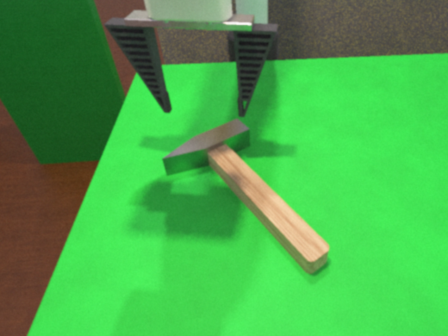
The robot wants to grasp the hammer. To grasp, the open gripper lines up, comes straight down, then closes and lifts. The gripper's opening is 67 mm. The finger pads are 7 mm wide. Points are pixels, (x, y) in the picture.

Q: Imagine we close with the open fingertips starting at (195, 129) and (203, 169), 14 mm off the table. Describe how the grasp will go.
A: It's held firmly, and lifts cleanly.
